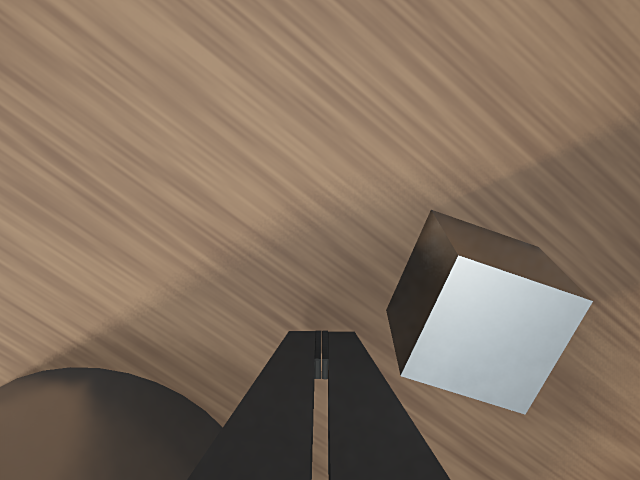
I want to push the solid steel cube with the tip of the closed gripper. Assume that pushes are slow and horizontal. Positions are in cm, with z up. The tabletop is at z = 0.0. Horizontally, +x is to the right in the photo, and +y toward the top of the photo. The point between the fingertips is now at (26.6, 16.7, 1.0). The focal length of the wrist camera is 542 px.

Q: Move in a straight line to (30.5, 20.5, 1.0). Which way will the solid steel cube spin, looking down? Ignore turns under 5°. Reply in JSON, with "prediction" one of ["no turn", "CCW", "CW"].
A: {"prediction": "CW"}
